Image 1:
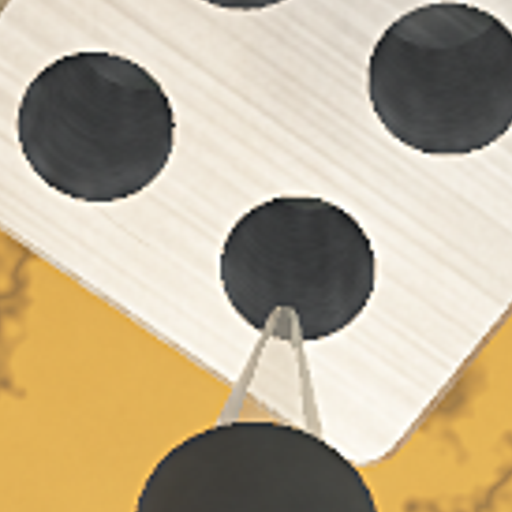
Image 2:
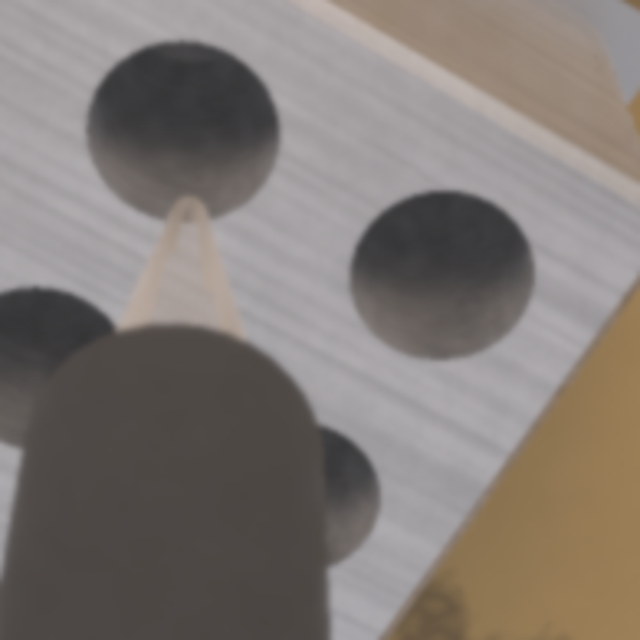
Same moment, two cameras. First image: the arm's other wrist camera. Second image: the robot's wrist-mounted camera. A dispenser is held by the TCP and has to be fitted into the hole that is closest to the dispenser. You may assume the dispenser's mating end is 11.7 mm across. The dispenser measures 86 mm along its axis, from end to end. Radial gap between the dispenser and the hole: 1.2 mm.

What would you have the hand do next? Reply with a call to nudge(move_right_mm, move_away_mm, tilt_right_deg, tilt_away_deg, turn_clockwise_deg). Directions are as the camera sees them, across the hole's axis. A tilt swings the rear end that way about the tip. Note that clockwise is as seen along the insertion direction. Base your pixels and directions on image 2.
nudge(-0.7, -0.6, 0, 1, 0)
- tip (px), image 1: (283, 318)
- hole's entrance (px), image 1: (297, 269)
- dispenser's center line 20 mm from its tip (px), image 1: (270, 425)
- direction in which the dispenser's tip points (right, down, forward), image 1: [0.04, -0.26, 0.96]
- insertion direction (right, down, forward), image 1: [0.04, -0.25, 0.97]
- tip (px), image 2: (189, 212)
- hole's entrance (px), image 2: (183, 133)
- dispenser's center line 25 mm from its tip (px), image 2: (179, 370)
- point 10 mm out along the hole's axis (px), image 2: (179, 185)
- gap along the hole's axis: 13 mm
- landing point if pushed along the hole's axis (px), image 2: (193, 142)
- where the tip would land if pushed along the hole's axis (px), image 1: (291, 261)
